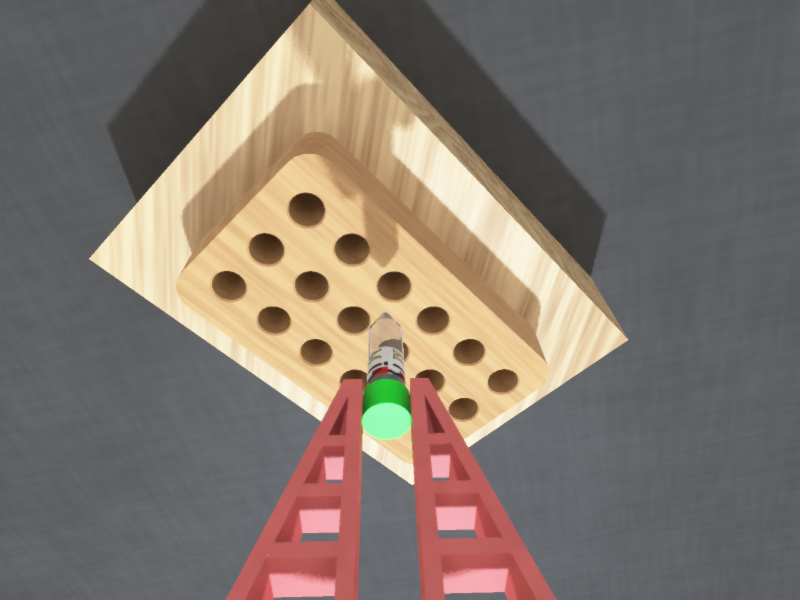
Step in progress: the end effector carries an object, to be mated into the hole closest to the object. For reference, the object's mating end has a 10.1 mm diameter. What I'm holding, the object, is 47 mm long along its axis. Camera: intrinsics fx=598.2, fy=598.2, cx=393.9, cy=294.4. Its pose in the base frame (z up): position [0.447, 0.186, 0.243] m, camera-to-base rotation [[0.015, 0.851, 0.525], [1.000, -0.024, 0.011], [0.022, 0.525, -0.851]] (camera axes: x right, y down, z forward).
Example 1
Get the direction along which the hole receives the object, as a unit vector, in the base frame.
[0.00, 0.00, -1.00]

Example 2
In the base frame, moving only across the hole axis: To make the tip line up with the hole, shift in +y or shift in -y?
+y

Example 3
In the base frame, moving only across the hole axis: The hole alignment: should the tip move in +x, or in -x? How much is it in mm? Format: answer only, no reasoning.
-x, 1 mm

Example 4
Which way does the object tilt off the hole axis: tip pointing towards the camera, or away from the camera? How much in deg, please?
towards, 0.1°

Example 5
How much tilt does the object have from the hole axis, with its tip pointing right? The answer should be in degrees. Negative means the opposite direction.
0.0

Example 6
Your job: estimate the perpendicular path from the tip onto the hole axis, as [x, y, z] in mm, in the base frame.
[-1.4, 3.1, 0.0]

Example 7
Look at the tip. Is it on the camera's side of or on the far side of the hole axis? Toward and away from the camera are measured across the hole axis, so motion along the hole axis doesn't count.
far side

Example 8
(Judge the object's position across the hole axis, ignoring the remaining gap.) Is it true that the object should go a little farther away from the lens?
No

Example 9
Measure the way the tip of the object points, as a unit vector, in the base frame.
[0.00, 0.00, -1.00]
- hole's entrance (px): (394, 286)
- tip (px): (385, 315)
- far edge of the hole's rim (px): (394, 301)
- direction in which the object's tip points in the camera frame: [-0.02, -0.53, 0.85]
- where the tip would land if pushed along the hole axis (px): (384, 290)
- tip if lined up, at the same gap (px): (395, 311)
